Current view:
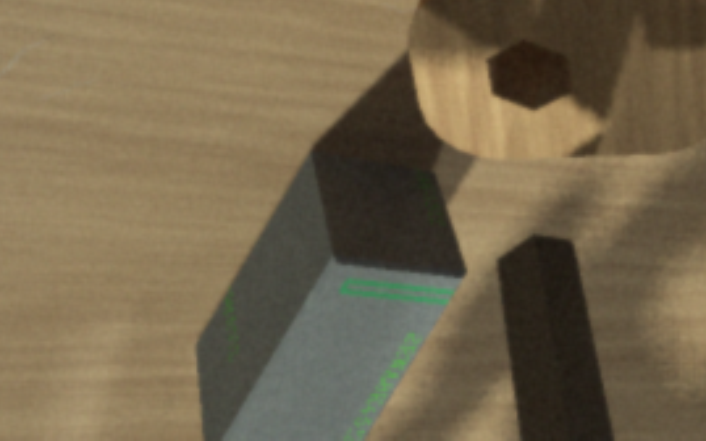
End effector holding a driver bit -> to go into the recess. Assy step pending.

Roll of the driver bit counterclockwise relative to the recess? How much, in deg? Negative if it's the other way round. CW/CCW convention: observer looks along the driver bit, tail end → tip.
-2
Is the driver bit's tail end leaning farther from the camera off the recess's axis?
No
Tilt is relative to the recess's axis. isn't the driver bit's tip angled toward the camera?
no
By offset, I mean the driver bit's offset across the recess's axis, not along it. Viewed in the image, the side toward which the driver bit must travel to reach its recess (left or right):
Left
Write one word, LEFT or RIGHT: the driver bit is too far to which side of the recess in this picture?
RIGHT
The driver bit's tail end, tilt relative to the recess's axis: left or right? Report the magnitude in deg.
Right, 17°
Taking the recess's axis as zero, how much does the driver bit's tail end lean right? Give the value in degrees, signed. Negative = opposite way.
17
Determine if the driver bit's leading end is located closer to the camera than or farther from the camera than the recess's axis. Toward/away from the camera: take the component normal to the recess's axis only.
Farther
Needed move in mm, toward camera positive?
22.2 mm
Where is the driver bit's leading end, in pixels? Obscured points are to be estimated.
x=536, y=261
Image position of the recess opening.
x=529, y=76
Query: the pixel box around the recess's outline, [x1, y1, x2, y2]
[486, 41, 571, 109]
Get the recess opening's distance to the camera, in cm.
14.1 cm
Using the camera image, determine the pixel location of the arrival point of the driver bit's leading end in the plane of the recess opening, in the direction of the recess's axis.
x=542, y=226
